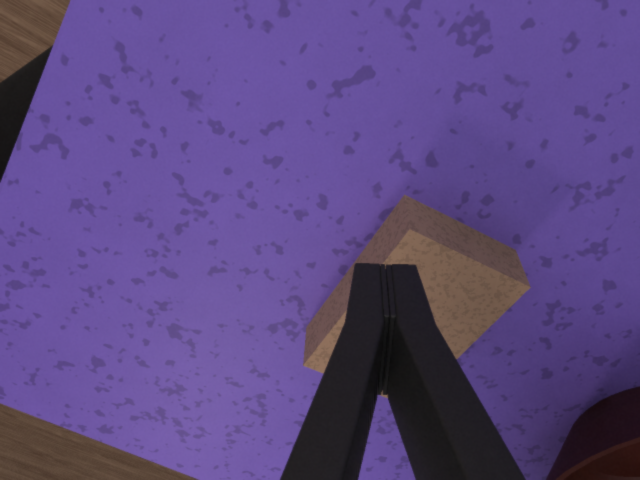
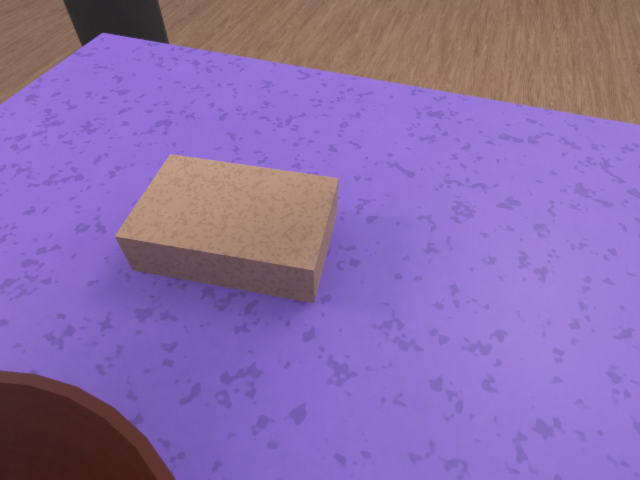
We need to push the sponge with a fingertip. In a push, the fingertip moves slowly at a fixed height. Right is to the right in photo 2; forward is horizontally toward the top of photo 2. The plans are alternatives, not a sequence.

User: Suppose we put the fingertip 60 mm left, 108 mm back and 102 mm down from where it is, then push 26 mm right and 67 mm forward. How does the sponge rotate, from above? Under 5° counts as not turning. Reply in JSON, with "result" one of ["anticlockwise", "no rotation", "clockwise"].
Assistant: {"result": "anticlockwise"}

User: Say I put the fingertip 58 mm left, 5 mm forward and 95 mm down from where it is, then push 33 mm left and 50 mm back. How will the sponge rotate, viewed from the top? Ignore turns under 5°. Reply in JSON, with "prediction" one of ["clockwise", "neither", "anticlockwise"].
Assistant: {"prediction": "anticlockwise"}

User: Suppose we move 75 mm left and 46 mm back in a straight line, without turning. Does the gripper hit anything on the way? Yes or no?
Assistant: No

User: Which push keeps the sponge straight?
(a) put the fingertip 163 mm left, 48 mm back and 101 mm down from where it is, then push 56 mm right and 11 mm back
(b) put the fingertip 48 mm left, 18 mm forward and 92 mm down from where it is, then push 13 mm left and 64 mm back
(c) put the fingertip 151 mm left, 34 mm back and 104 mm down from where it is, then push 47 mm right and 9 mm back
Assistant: (c)

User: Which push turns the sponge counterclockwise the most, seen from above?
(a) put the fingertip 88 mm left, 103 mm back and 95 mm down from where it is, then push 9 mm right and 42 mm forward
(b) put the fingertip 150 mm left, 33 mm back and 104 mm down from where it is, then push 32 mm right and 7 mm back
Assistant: (a)

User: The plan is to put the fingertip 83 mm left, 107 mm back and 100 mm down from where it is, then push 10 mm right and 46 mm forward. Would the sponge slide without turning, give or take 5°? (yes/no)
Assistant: no

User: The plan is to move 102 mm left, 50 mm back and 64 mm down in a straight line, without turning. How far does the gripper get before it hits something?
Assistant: All the way

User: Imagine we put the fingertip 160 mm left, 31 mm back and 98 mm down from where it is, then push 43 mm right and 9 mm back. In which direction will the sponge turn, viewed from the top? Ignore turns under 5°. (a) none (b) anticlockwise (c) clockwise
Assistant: a

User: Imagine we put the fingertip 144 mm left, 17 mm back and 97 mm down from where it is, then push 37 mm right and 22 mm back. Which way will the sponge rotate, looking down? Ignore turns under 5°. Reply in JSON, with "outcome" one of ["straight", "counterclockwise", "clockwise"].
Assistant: {"outcome": "straight"}

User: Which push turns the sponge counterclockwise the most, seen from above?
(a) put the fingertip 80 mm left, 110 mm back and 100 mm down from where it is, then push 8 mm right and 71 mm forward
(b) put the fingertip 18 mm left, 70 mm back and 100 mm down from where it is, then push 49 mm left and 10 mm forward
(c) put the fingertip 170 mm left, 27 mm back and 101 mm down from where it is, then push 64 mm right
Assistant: (a)
